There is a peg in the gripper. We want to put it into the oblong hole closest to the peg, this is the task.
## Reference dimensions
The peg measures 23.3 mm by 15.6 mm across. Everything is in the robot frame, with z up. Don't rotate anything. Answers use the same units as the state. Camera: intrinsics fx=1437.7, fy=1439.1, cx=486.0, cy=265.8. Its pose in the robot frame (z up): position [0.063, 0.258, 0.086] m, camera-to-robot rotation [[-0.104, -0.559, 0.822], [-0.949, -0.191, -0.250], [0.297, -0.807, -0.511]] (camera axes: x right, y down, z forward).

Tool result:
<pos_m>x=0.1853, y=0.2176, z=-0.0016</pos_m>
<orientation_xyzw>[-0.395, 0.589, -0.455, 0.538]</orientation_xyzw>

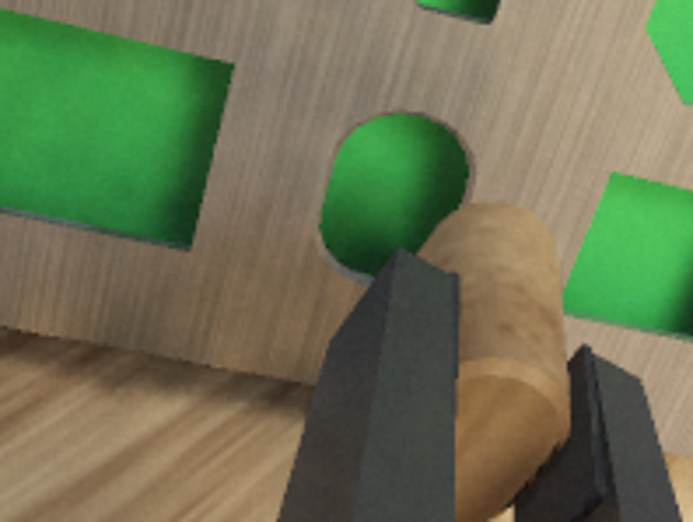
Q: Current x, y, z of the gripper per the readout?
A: x=0.1853, y=0.2176, z=-0.0016

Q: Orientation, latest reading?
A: [-0.395, 0.589, -0.455, 0.538]

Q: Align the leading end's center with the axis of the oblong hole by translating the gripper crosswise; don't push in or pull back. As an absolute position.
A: x=0.1855, y=0.2268, z=-0.0033

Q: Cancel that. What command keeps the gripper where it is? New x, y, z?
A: x=0.1853, y=0.2176, z=-0.0016
